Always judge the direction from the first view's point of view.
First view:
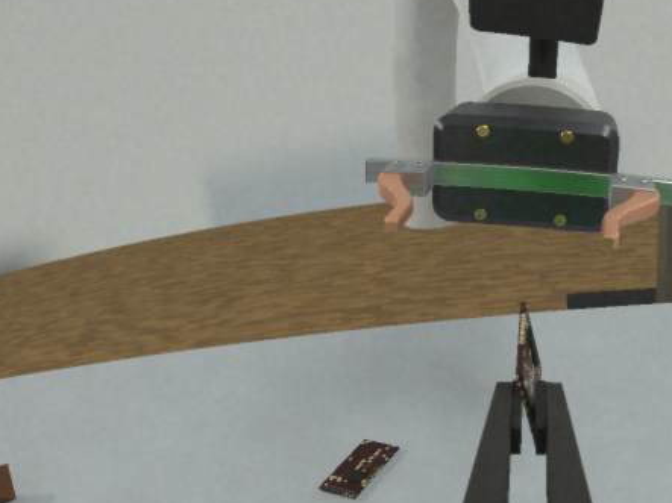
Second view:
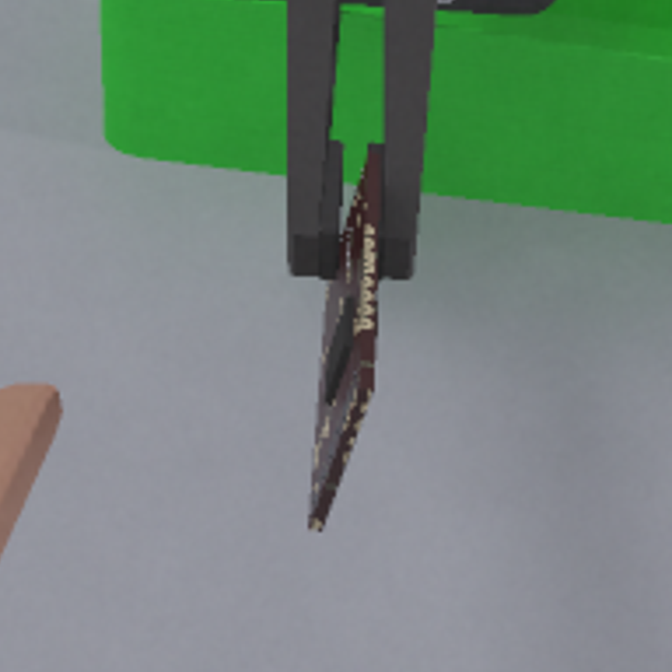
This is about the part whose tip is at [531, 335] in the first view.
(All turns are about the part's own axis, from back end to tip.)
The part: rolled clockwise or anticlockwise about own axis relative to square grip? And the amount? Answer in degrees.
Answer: anticlockwise, 13°
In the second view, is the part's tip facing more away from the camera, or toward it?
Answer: toward
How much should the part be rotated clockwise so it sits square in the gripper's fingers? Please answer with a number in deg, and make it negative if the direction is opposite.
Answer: +13
